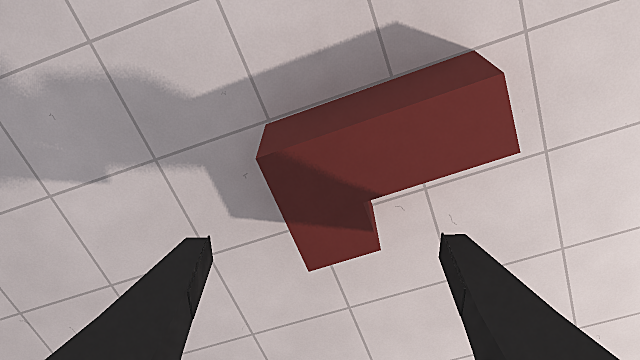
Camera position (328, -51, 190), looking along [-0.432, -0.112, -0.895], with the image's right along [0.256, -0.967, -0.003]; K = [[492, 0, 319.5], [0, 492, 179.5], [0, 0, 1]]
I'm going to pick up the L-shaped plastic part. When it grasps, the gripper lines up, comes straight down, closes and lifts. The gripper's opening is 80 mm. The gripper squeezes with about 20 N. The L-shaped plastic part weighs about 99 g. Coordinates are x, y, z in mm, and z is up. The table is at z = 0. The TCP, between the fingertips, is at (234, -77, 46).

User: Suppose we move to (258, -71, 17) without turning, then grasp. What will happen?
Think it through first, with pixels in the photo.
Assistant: Open fingertips: (222, 149) and (432, 146)
Their height above the table: 17 mm
Way in: a finger hits the L-shaped plastic part at (443, 152).
Answer: A finger hits the L-shaped plastic part on the way in.
